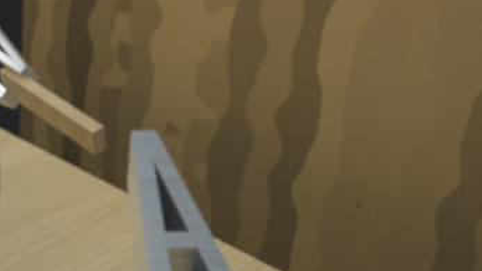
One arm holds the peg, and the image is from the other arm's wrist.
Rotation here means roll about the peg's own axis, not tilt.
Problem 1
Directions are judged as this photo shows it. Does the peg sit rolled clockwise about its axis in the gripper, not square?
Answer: Yes
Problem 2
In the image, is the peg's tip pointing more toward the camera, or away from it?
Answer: Toward
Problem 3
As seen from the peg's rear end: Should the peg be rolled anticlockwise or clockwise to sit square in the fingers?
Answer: Clockwise
